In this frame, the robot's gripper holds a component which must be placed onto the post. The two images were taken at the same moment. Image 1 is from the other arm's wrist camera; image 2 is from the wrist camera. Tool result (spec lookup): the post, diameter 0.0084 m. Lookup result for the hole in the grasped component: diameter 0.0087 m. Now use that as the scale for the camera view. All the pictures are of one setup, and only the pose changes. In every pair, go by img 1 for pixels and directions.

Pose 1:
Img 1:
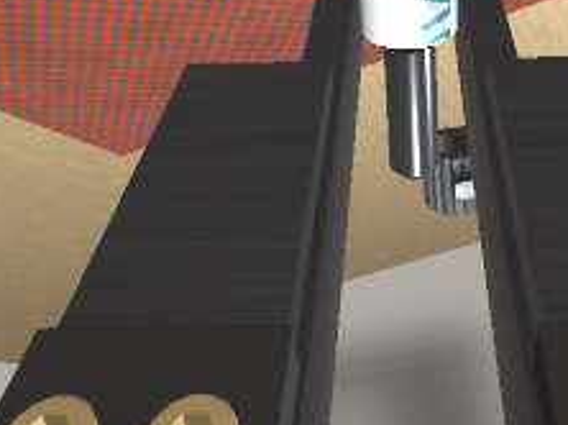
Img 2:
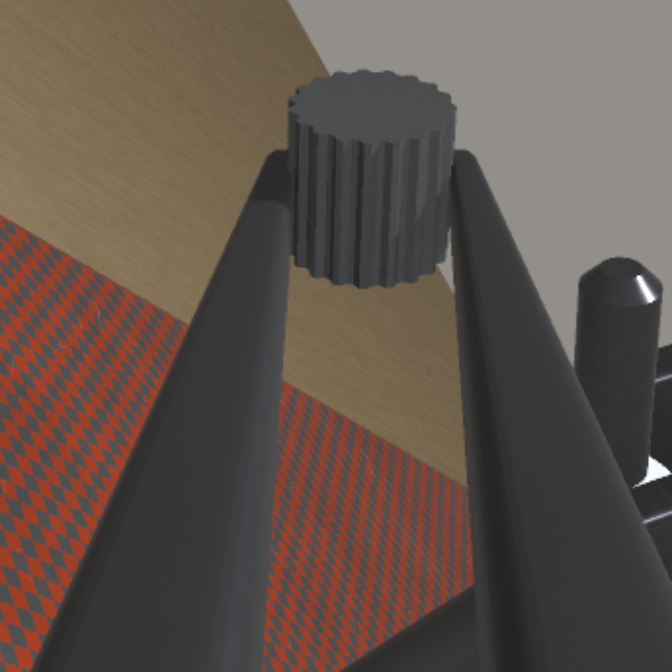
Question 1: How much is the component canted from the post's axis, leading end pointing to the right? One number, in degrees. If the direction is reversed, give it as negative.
-2.5

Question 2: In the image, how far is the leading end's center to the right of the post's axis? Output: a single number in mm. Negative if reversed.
7.4

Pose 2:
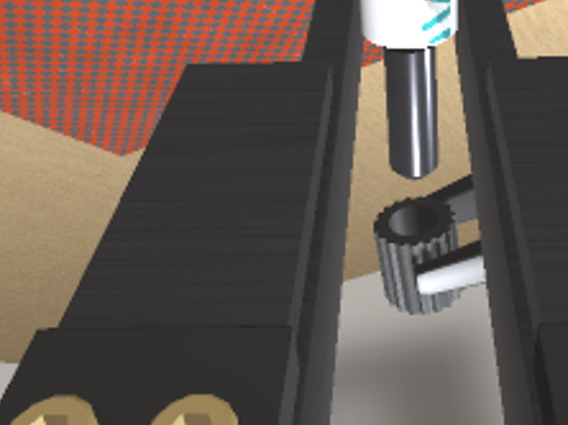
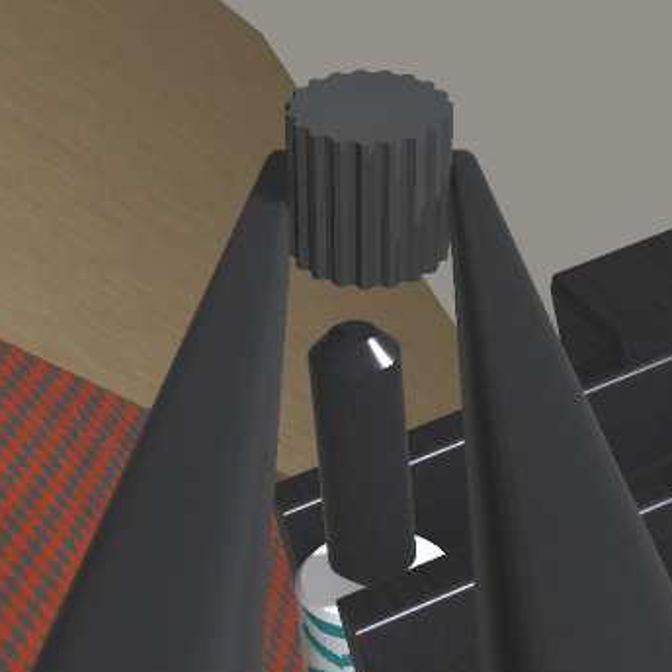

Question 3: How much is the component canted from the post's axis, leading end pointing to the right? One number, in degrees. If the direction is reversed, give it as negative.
-6.0

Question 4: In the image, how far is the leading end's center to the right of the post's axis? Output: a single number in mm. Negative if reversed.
-0.3

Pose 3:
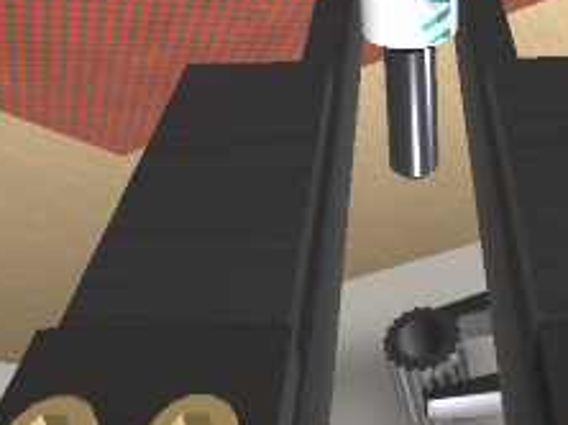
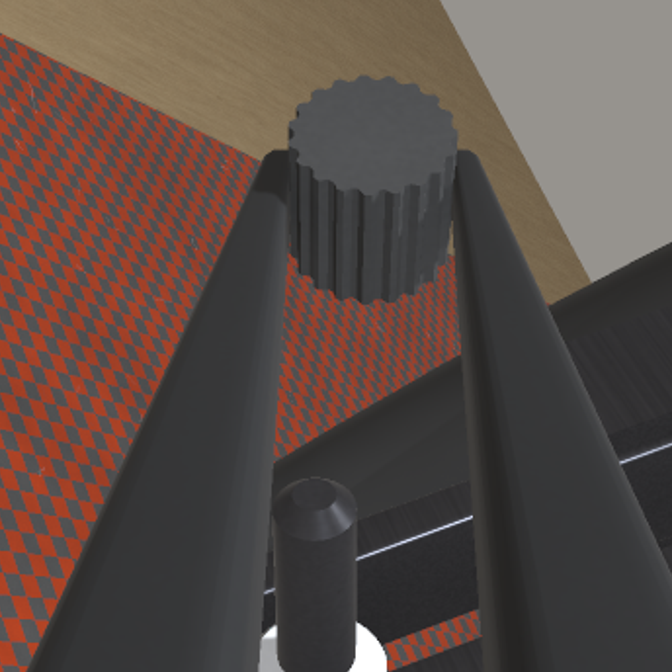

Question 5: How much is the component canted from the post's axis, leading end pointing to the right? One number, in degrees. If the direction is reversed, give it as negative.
-9.3

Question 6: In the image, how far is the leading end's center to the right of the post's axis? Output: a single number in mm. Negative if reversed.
0.4

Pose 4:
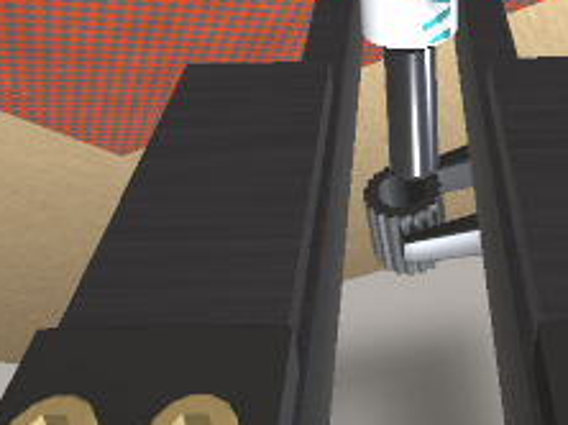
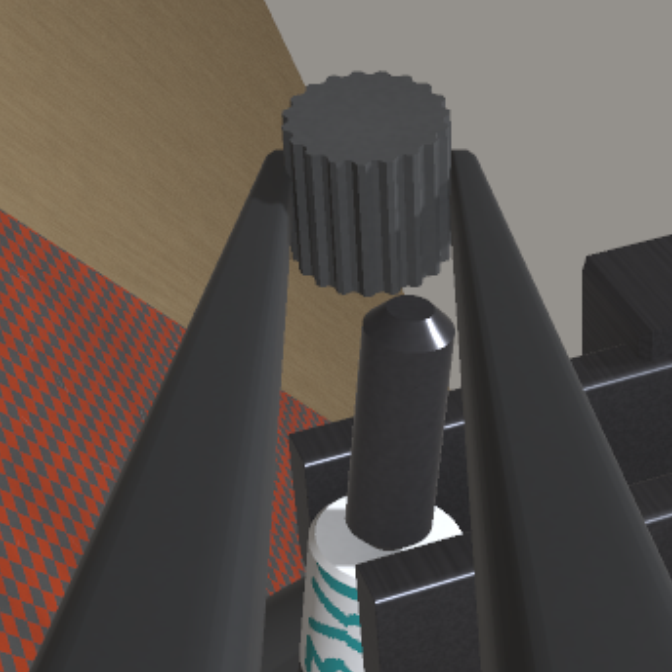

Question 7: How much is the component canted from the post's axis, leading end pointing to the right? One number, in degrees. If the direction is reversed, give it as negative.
-4.8

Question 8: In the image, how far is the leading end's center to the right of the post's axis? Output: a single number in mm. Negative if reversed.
-2.1

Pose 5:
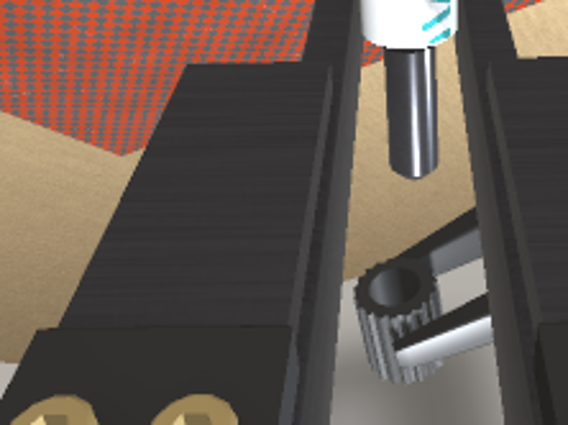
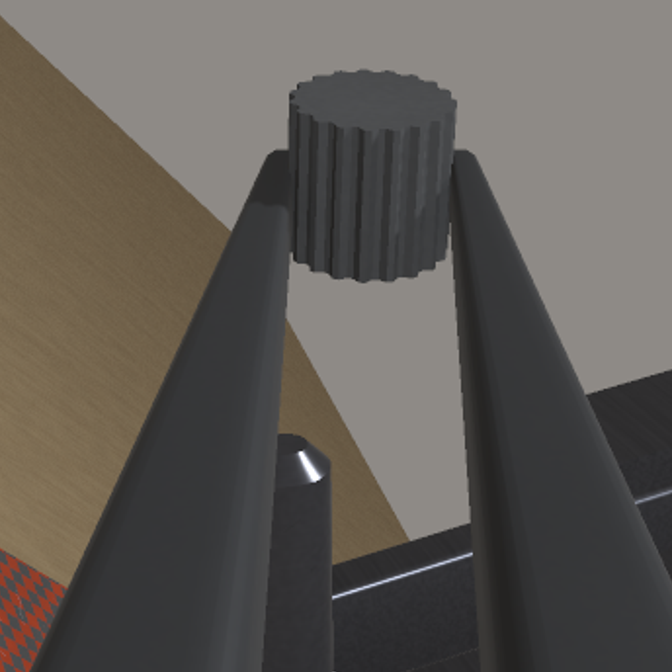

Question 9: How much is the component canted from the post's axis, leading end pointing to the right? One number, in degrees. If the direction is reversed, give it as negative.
-7.2

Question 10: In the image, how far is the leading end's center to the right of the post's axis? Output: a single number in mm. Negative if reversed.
-4.0
